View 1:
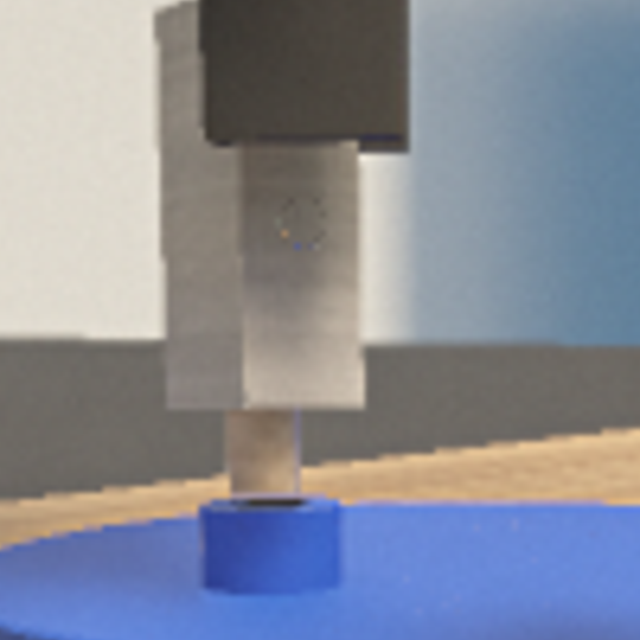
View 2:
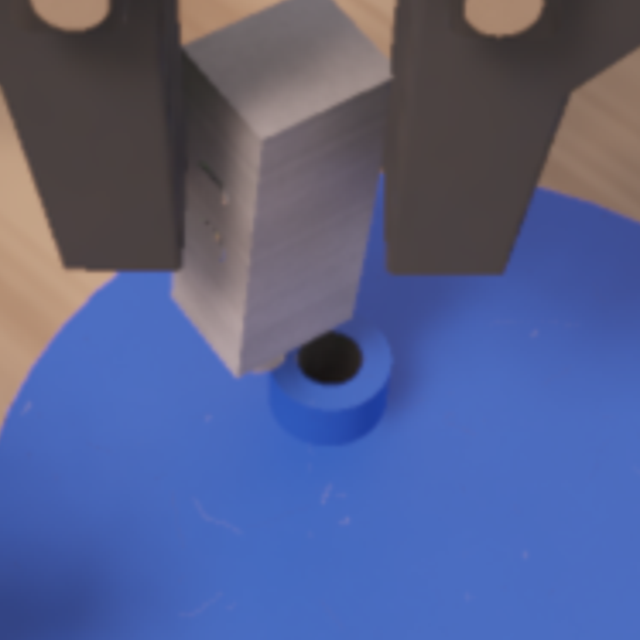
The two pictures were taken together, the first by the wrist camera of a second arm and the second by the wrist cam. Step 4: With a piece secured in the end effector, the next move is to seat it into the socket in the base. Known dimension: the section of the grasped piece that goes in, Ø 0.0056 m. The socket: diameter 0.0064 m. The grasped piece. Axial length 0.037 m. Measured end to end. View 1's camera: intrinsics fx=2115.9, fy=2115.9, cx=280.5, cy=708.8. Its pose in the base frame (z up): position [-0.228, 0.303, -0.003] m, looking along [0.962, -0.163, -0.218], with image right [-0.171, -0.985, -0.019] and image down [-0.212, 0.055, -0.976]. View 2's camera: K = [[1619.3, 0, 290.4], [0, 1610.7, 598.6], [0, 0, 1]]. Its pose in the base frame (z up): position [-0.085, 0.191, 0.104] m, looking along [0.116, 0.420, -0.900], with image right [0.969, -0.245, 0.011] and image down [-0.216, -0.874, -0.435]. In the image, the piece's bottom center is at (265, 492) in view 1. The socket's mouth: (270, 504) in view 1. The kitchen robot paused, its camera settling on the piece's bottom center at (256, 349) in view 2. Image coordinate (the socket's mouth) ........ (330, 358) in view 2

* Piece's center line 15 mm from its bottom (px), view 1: (260, 296)
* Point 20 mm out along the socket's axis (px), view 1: (265, 252)
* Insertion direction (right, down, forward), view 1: [0.02, 0.98, 0.22]
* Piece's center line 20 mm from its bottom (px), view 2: (273, 209)
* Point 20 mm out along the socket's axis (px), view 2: (337, 223)
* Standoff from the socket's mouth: 2 mm
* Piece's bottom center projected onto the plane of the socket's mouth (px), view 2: (257, 359)
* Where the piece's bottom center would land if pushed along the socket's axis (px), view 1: (265, 515)

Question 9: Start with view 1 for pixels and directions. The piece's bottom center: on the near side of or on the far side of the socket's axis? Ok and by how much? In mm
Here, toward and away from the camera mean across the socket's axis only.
7 mm to the near side

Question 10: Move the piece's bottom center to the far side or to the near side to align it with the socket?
Far side

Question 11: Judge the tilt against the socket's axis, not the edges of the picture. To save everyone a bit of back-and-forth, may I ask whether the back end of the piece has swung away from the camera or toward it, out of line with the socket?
Away

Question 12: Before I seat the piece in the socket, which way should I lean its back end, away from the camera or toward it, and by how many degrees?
Toward the camera, by 4 degrees.
